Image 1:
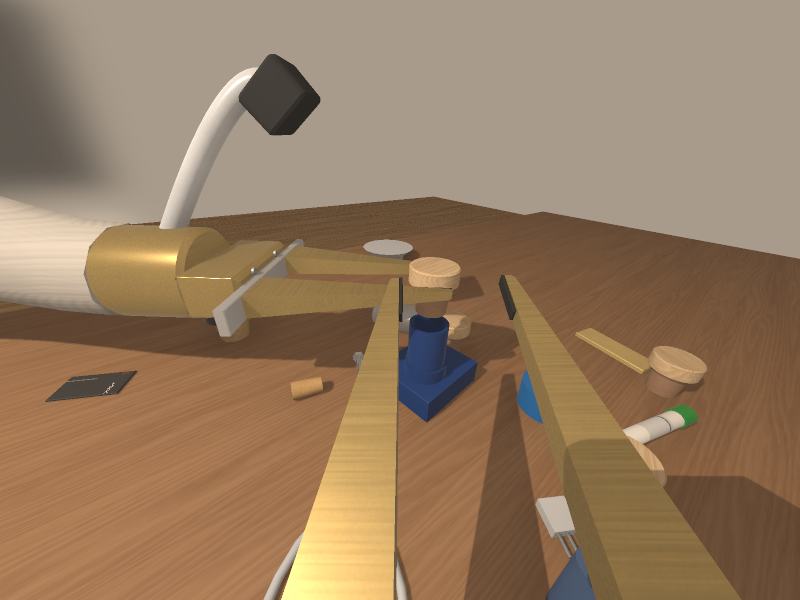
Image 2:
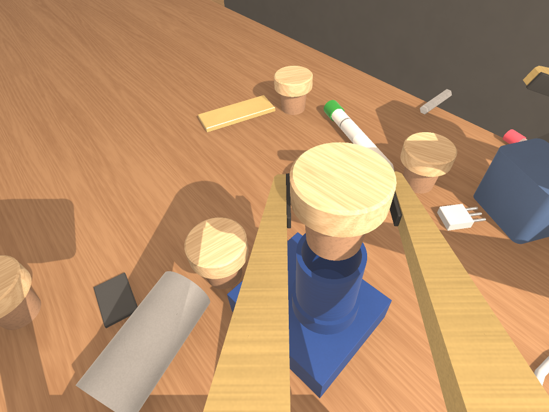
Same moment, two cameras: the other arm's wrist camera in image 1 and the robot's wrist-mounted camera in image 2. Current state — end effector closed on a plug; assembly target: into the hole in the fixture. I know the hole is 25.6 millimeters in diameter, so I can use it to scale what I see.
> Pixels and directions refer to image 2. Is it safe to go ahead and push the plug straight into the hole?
Yes. It's lined up and straight, so slide it straight in.
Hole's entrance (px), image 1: (429, 322)
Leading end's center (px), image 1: (430, 310)
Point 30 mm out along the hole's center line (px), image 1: (432, 286)
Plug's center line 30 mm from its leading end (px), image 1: (434, 272)
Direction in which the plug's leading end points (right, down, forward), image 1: [-0.04, 0.88, 0.47]
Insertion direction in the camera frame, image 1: [-0.03, 0.88, 0.47]
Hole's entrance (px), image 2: (331, 252)
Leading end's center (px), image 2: (333, 237)
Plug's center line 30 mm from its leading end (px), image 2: (341, 184)
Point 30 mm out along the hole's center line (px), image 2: (337, 205)
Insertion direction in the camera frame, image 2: [0.04, 0.67, 0.74]
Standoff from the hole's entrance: 11.0 mm
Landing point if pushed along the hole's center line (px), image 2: (331, 252)
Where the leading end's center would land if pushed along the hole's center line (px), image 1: (429, 322)
